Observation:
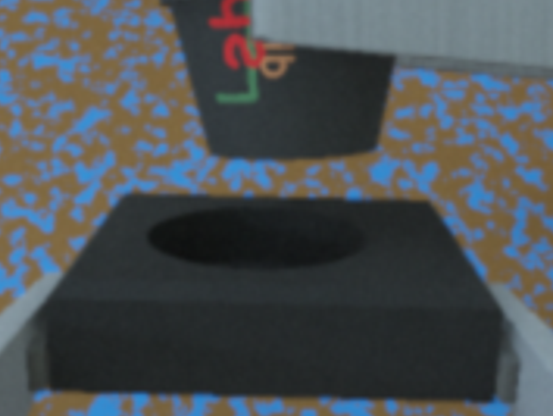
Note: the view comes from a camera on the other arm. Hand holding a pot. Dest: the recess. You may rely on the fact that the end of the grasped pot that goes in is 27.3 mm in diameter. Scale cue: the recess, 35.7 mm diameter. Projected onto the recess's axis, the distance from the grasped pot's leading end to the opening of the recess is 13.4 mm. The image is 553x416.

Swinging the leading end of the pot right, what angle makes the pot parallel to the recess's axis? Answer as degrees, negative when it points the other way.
-3
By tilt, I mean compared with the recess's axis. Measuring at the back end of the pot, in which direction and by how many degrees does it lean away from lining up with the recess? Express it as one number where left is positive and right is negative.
+3°
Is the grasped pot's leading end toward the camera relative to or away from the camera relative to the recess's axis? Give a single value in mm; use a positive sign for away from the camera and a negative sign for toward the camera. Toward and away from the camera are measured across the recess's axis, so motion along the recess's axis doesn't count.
3.5
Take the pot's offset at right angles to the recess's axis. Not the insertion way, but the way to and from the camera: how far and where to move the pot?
3.5 mm closer to the camera
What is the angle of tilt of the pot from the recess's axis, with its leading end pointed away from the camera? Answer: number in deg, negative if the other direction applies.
-5
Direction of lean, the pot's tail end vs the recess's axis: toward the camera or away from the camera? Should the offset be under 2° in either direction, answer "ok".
away
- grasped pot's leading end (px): (293, 150)
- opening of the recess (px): (257, 234)
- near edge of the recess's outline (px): (254, 269)
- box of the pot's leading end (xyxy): [209, 141, 377, 160]
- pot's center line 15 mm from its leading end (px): (290, 57)
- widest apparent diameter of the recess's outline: 220 px
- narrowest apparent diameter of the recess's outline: 62 px
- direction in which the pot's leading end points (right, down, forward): [0.03, 0.99, 0.15]
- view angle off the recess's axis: 74°
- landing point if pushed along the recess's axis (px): (290, 229)
